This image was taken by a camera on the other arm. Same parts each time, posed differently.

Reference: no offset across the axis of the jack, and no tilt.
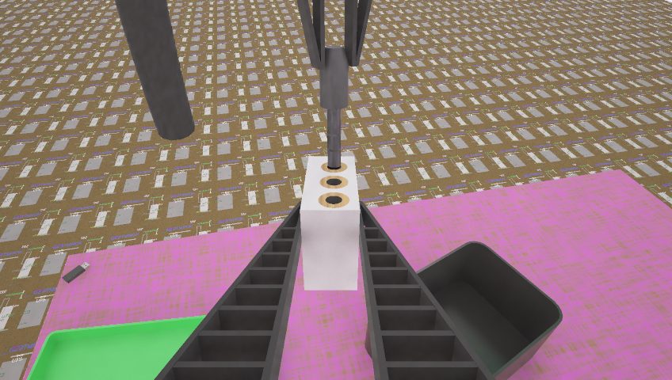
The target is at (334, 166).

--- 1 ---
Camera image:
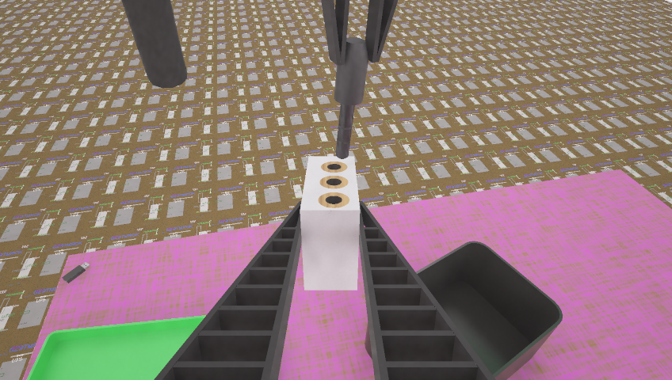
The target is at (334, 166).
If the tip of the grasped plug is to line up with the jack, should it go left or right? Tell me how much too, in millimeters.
4 mm left
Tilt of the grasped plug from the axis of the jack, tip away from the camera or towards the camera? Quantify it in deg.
11 degrees away

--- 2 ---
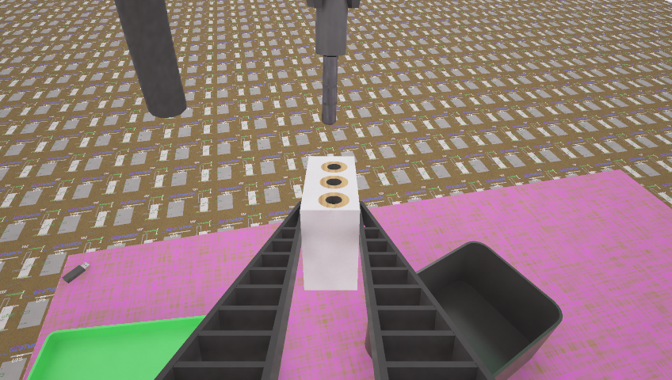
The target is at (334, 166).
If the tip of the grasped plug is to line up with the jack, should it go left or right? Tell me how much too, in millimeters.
2 mm right
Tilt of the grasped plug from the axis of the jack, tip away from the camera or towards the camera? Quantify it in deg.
1 degree away

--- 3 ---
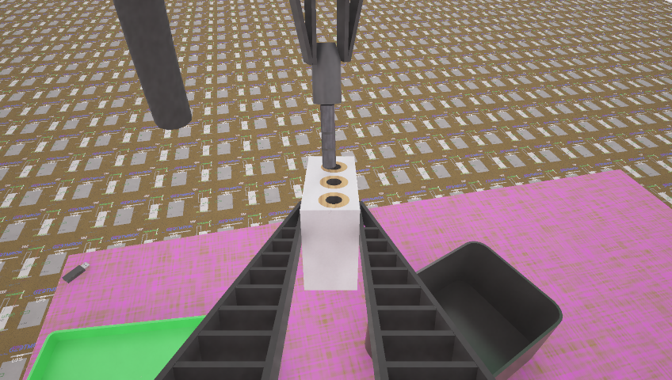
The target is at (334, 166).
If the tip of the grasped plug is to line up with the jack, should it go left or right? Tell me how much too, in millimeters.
2 mm right
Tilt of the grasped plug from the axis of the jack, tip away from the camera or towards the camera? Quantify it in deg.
8 degrees towards

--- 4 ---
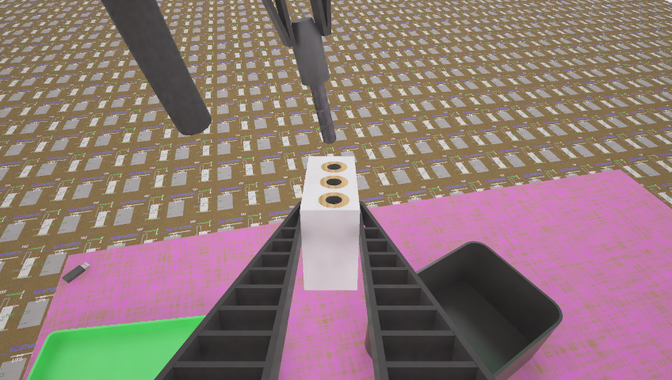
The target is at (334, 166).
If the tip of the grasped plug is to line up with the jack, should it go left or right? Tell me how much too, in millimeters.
2 mm right
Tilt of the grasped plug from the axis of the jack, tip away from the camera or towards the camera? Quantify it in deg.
6 degrees away
